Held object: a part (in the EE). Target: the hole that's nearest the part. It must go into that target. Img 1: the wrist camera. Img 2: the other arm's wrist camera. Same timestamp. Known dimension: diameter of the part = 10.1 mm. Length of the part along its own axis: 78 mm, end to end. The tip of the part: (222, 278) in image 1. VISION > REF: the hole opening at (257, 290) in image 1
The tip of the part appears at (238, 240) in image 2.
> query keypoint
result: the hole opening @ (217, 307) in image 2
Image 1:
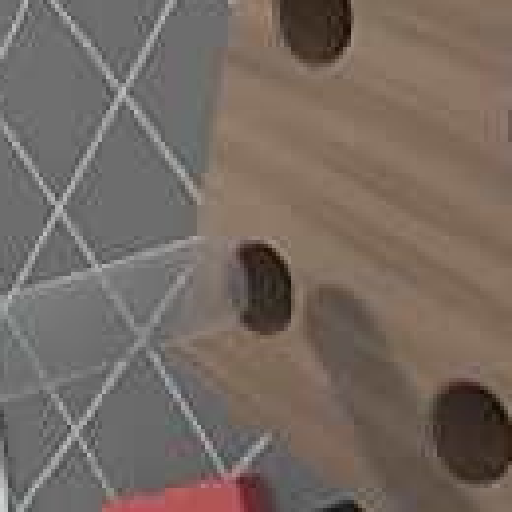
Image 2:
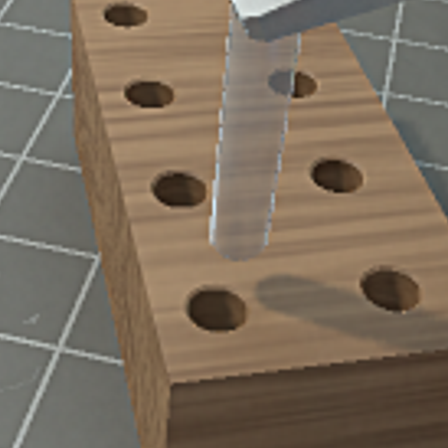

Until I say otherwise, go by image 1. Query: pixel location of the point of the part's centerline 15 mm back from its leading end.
(111, 313)
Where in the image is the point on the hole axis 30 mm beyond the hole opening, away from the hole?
(56, 335)
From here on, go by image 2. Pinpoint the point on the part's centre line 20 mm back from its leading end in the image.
(248, 160)
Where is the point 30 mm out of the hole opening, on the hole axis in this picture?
(233, 177)
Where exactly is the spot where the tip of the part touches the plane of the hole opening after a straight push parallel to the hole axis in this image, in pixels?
(232, 283)
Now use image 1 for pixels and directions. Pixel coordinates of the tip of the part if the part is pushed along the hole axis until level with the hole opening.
(290, 264)
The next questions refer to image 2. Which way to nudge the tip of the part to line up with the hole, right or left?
left
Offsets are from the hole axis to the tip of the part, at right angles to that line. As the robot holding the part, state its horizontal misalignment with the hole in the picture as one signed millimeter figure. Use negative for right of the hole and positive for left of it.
-2 mm
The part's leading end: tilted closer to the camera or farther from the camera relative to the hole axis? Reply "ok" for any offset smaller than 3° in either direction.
farther
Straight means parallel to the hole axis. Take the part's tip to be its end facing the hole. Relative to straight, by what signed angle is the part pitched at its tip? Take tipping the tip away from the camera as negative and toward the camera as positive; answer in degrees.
-8°
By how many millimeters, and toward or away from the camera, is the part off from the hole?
6 mm away from the camera.
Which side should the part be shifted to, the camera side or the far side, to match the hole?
The camera side, 6 mm.
